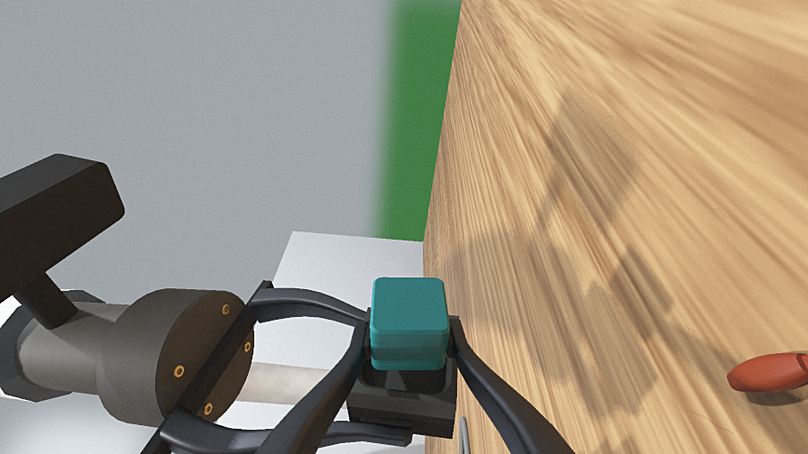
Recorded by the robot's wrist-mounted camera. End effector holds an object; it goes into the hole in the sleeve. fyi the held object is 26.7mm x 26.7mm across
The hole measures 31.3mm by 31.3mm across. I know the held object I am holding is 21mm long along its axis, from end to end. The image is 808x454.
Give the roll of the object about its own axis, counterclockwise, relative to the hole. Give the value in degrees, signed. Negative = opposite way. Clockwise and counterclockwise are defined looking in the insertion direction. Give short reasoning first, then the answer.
Across its leading end, its midline runs from (375, 340) to (439, 340)
Matched to the hole, that would run from (375, 336) to (439, 344)
So it's rolled about 9° counterclockwise
Answer: 9
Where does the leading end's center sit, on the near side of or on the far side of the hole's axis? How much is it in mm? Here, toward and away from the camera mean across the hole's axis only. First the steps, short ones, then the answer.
Leading end at (407, 340), hole at (406, 349)
Gap along the axis ≈ 3.7 mm
Pushed straight in, it lands at (407, 346)
Its miss has a component of 3.3 px to the far side
Scale that way ≈ 2.16 px/mm
Offset = 3.3 / 2.16 = 1.5 mm
Answer: 1.5 mm to the far side
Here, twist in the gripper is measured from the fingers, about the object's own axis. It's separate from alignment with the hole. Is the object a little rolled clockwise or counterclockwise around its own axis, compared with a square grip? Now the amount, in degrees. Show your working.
Across its leading end, its midline runs from (375, 340) to (439, 340)
Square in the fingers, that would run from (375, 340) to (439, 340)
So it's rolled about 0°
Answer: 0 degrees
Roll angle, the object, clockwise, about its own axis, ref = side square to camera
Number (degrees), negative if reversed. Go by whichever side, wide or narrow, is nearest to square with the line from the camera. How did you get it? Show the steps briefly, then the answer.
Across its leading end, its midline runs from (375, 340) to (439, 340)
Square to the camera, that would run from (375, 338) to (439, 342)
So it's rolled about 4° counterclockwise
Answer: -4
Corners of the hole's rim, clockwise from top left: (375, 315), (448, 322), (445, 392), (357, 381)
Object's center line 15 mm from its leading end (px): (408, 314)
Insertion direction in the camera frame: [0.01, 0.82, 0.58]
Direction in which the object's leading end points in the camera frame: [-0.02, 0.81, 0.58]
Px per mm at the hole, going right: 2.6
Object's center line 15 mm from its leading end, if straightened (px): (407, 314)
